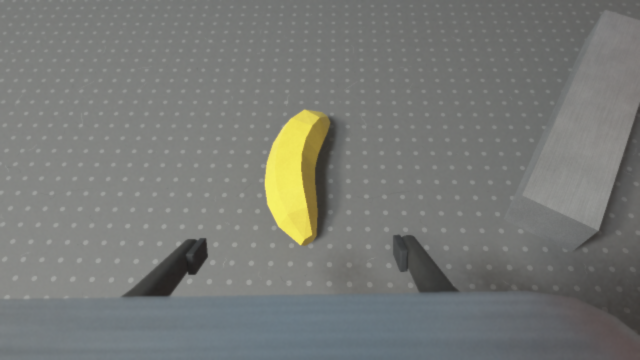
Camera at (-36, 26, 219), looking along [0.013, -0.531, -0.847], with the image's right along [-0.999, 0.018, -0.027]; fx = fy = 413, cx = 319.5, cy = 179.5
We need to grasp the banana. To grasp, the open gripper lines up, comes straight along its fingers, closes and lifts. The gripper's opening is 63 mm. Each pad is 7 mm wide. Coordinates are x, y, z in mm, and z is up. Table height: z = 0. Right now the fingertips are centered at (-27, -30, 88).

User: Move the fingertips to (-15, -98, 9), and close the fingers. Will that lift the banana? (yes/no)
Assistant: yes

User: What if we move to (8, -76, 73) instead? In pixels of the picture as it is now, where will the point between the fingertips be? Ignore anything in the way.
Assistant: (221, 162)

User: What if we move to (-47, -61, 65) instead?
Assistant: (351, 199)

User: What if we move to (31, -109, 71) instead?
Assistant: (182, 110)

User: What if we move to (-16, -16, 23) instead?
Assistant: (284, 332)

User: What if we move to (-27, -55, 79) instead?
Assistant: (301, 196)

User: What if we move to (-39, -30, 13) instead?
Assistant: (333, 305)

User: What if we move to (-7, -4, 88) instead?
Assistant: (234, 326)

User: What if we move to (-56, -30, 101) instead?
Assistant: (388, 227)
